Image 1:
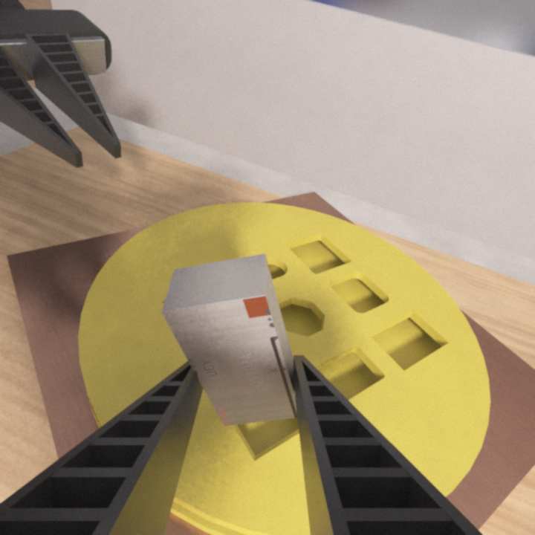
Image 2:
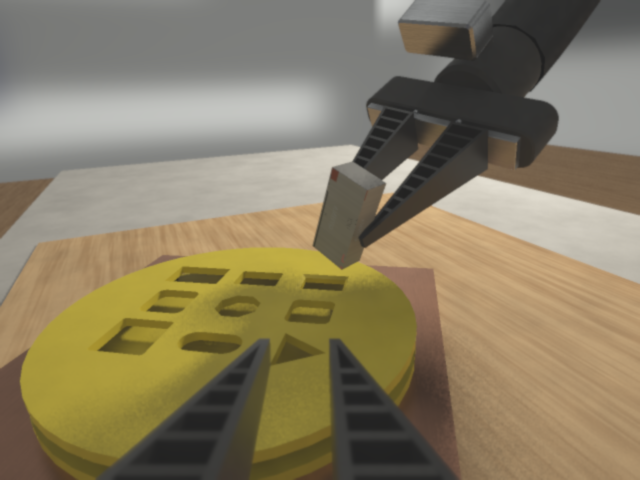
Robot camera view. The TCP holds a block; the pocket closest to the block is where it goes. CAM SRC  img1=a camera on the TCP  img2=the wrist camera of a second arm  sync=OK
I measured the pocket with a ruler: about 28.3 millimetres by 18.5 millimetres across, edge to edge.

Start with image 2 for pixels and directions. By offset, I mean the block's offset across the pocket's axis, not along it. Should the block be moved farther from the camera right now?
Yes
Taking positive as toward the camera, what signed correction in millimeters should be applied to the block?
-1.7 mm
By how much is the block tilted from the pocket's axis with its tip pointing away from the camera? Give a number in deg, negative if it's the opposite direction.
+16.8
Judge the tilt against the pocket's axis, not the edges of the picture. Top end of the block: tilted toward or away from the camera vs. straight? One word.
toward
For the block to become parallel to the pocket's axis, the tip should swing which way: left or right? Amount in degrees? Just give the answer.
13.6 degrees right
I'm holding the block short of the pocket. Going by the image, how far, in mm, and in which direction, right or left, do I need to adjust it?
9.0 mm, left
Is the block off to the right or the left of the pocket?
It's off to the right.
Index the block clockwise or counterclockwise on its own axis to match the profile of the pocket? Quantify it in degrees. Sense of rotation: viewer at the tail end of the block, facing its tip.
33.2 degrees counterclockwise
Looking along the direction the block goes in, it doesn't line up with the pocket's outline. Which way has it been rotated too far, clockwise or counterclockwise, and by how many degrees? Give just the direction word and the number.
clockwise 33.2
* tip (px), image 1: (262, 399)
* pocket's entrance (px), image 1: (272, 416)
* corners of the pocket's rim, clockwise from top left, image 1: (231, 413), (286, 384), (312, 419), (256, 453)
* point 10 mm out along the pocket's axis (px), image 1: (277, 403)
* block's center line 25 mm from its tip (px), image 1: (245, 357)
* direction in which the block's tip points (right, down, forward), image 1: [0.21, 0.76, 0.61]
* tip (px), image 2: (335, 253)
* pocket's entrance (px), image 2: (322, 282)
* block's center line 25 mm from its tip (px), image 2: (345, 222)
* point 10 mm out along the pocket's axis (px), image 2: (322, 268)
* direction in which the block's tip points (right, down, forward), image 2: [-0.20, 0.78, 0.59]
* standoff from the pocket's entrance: 0.0212 m
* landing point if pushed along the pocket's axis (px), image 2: (336, 283)
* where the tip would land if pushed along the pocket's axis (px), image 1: (254, 426)
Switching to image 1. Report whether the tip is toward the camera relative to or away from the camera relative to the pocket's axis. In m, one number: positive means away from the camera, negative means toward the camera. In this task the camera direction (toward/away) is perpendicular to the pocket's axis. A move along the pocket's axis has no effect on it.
-0.0071
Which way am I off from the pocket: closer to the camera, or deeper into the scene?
Closer to the camera.
